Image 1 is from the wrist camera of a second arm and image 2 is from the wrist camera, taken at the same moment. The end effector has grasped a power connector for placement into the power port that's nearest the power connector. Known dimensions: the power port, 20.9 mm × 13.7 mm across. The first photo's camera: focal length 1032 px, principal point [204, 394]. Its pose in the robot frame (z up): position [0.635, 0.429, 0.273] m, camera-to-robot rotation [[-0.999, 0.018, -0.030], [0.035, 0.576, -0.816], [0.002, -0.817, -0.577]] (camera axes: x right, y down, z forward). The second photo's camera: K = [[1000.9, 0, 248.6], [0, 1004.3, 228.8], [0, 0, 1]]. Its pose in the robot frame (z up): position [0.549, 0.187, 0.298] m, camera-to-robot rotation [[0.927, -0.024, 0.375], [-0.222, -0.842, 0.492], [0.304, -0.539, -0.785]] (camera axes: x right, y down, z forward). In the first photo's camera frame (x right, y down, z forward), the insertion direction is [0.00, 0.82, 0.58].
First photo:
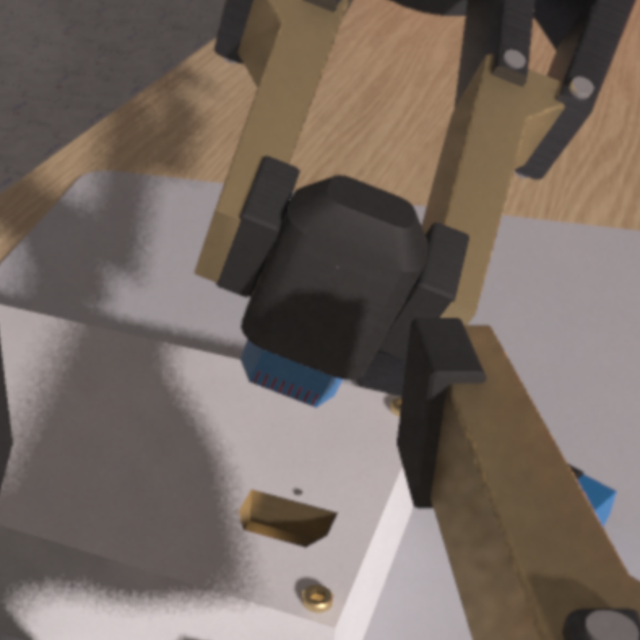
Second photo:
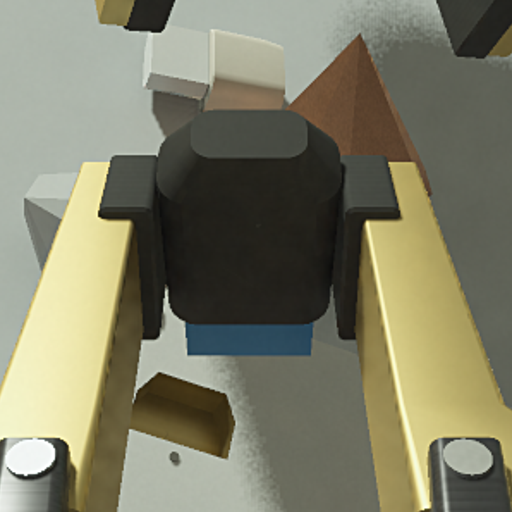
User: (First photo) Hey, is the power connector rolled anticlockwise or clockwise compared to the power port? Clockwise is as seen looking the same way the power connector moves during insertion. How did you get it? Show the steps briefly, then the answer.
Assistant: Across its tip, its midline runs from [241, 356] to [334, 392]
Matched to the power port, that would run from [243, 351] to [332, 398]
So it's rolled about 10° anticlockwise
Final answer: anticlockwise

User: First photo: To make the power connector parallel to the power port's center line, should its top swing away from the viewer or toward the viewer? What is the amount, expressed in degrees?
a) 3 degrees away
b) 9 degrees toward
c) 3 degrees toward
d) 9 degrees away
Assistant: d

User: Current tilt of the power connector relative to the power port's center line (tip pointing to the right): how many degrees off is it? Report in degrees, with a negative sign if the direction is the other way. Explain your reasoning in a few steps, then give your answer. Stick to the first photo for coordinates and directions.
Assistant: Tip at [288, 374]
30 mm back along its center line: [342, 261]
If it were straight, that would be at [295, 239]
The difference has a component of 47.5 px to the right
At about 5.5 px/mm, that's 47.5 / 5.5 = 8.6 mm
Its top leans asin(8.6 / 30) = 17° that way, so its tip points to the left
Final answer: -17

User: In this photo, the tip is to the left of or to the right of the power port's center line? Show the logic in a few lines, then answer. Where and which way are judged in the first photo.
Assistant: Tip at [288, 374], power port at [284, 519]
Gap along the axis ≈ 38.4 mm
Pushed straight in, it lands at [279, 517]
Its miss has a component of 4.9 px to the left
Scale that way ≈ 4.51 px/mm
Offset = 4.9 / 4.51 = 1.1 mm
Final answer: left
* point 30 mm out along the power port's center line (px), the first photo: [291, 410]
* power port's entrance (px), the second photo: [185, 412]
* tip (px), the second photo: [249, 324]
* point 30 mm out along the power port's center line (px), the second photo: [228, 344]
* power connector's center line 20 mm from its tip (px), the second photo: [249, 247]
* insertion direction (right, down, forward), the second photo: [-0.30, 0.54, 0.79]
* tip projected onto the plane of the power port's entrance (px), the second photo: [190, 414]

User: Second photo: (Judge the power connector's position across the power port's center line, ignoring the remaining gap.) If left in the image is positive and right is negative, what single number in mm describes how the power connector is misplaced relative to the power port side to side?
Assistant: -1.1 mm

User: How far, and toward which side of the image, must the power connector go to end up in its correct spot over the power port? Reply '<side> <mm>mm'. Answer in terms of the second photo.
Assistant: left 1.1mm
